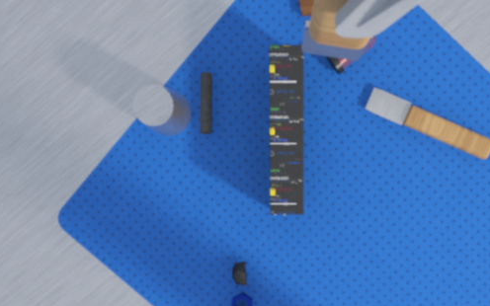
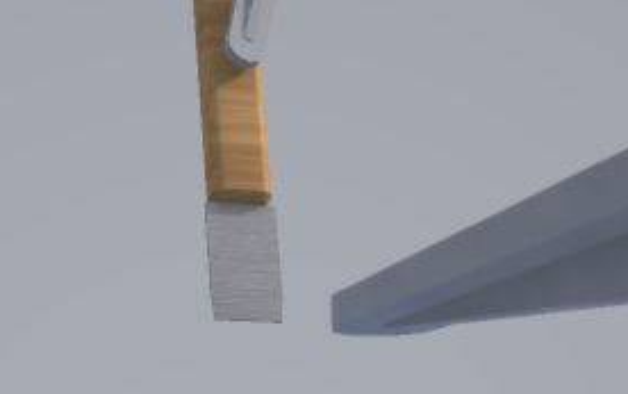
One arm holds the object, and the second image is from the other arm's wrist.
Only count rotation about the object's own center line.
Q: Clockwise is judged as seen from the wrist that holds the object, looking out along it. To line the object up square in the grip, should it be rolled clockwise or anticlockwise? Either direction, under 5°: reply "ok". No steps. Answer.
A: anticlockwise
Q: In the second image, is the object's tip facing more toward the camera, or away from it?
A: toward
